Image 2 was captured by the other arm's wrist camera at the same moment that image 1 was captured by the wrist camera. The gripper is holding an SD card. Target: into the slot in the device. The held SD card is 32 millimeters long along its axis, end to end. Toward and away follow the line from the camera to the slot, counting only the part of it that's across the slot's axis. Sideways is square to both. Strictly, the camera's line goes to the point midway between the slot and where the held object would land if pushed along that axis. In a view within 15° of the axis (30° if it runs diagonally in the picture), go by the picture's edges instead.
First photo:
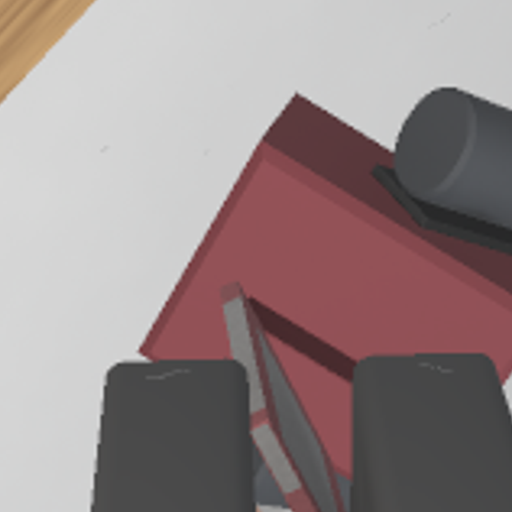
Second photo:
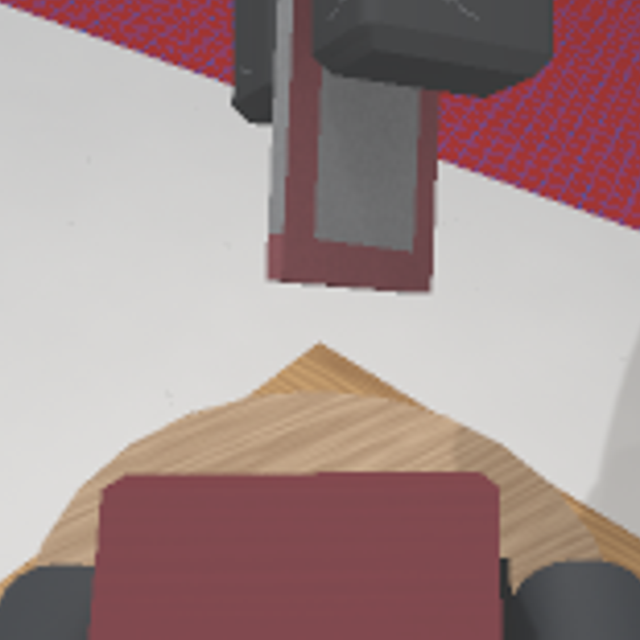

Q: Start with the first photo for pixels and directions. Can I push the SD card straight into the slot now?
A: Not yet. Swing the SD card's tail end 16° to the left, pivoting on its leading end. Roll it 35° anticlockwise, as seen from its tail end. Shift the SD card 5.0 mm to the right and 4.9 mm further from the camera. Then guide it straight in.
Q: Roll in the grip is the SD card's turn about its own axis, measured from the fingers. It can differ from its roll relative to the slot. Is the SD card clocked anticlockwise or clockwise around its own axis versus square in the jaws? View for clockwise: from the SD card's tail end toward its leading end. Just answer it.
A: anticlockwise
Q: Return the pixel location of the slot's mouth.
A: [330, 359]
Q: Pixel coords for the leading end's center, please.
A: [276, 375]
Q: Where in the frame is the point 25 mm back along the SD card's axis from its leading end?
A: [304, 490]
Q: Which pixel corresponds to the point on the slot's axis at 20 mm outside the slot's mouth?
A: [307, 420]
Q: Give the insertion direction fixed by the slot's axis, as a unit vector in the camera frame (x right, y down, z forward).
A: [0.17, -0.40, 0.90]
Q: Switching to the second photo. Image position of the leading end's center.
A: [355, 288]
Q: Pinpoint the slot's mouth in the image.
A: [301, 503]
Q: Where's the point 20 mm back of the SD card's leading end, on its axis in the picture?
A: [363, 99]
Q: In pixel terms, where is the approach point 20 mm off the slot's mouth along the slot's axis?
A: [308, 302]
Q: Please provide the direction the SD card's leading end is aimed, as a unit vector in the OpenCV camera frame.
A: [-0.04, 1.00, -0.01]
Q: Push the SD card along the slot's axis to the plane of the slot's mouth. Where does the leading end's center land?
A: [349, 510]
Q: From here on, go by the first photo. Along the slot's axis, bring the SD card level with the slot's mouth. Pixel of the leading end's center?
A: [307, 308]
